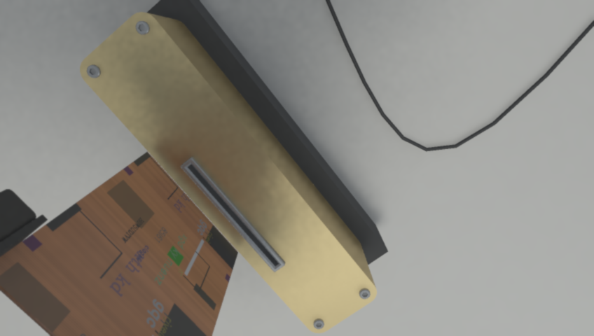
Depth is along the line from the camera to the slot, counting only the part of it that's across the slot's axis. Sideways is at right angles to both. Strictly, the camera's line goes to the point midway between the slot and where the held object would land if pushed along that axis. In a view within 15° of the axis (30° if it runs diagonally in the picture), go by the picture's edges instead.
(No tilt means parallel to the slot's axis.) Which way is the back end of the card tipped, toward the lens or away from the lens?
Away from the lens
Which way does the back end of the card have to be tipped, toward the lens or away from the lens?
Toward the lens
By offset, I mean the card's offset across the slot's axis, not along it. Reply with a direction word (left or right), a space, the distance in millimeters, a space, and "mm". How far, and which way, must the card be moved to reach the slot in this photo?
right 17.0 mm
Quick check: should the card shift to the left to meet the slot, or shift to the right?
It should shift to the right.
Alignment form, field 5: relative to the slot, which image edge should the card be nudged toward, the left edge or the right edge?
Right edge
